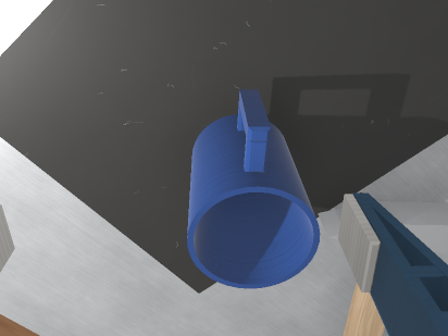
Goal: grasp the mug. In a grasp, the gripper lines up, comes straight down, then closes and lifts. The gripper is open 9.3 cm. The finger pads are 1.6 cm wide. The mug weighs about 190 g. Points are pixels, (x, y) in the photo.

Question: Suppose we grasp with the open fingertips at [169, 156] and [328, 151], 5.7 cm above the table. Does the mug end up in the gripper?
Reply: Yes.
